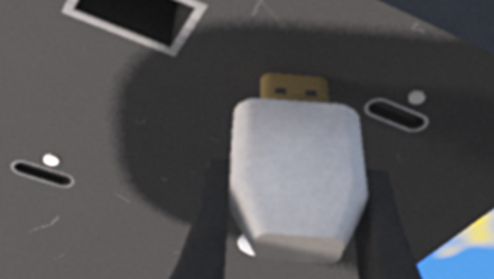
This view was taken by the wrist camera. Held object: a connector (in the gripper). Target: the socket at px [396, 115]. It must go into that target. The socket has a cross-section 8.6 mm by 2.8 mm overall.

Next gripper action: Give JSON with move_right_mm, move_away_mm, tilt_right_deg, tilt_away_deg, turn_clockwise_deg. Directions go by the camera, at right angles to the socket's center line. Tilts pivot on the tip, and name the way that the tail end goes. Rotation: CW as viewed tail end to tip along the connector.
{"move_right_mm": 12.5, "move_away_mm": 8.3, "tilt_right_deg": 0, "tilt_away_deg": 3, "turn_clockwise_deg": 24}
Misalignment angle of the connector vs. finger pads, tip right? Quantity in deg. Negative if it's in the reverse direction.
0
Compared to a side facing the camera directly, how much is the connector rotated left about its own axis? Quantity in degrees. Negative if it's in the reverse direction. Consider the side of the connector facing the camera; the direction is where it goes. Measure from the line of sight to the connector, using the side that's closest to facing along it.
-8
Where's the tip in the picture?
[294, 80]
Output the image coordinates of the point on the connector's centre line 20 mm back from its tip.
[297, 211]
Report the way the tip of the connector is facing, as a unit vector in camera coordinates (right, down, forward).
[0.02, -0.69, 0.73]
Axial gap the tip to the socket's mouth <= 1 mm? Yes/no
yes
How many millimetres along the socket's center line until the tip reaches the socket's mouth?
0.2 mm
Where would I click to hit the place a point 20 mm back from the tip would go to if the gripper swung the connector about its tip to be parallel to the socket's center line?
[296, 216]
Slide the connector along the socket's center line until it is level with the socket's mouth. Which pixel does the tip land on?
[294, 79]
